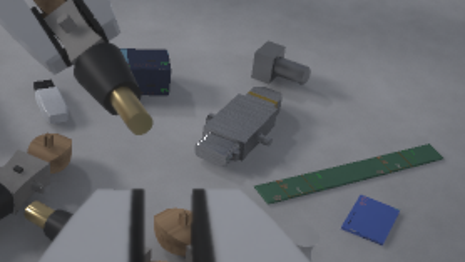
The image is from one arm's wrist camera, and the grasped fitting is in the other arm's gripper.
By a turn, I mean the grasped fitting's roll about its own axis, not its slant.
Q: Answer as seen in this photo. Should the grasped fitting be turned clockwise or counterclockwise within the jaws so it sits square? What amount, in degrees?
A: 7 degrees clockwise

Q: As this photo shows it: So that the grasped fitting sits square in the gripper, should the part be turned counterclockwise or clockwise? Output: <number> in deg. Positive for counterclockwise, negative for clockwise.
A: -7

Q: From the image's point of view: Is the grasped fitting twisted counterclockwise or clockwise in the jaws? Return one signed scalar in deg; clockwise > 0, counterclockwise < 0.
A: -7
